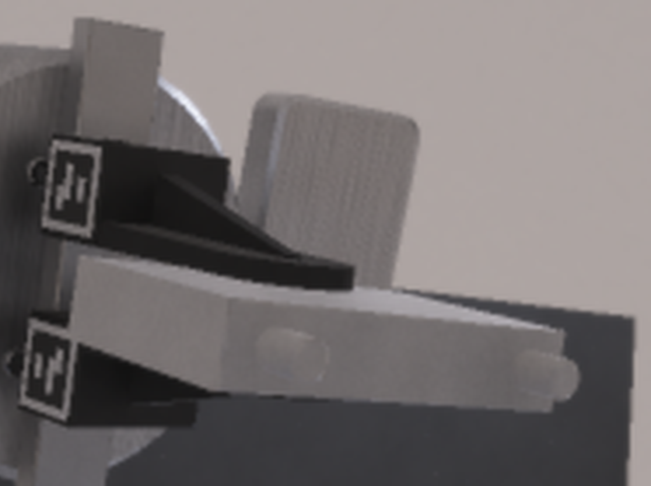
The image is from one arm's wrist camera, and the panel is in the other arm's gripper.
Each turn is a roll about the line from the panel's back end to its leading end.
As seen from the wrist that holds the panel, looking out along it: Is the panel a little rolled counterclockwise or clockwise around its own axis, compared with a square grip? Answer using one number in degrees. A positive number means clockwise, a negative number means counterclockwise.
-1.4
